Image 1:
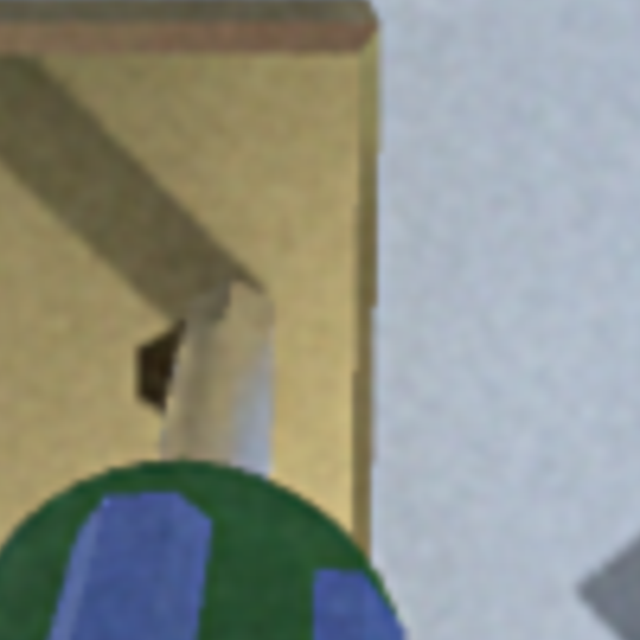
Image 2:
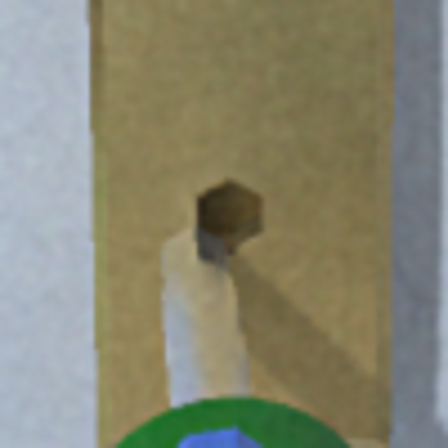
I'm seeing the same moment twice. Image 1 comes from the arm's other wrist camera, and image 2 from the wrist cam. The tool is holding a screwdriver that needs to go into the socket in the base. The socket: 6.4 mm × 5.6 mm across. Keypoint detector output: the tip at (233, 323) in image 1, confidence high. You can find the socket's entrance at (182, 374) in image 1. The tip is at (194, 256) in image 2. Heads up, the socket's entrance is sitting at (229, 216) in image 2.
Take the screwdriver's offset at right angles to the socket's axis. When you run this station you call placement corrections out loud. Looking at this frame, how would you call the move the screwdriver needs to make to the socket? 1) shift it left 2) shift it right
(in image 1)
1

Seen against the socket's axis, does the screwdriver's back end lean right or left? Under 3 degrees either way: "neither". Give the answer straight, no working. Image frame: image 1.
left

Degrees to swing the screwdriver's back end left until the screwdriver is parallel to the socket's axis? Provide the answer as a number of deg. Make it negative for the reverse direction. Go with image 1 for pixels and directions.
-5

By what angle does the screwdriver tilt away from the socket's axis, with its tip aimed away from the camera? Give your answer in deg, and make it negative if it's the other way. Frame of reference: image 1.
4

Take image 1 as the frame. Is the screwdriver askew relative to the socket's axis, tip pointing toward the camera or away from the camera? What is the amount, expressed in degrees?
away, 4 degrees

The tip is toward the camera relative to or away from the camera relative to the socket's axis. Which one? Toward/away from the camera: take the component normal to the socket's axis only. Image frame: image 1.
toward
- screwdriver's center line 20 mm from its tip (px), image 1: (218, 425)
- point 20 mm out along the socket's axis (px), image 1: (198, 501)
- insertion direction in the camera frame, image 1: [0.00, -0.17, 0.99]
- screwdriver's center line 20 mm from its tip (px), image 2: (204, 340)
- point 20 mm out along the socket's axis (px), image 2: (217, 283)
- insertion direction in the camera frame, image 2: [0.00, -0.17, 0.99]
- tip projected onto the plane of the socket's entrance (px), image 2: (194, 255)
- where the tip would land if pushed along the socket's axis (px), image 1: (232, 320)

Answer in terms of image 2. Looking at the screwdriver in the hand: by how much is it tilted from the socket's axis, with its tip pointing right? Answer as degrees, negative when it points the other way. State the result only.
-6

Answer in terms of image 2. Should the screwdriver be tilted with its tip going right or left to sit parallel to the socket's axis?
right
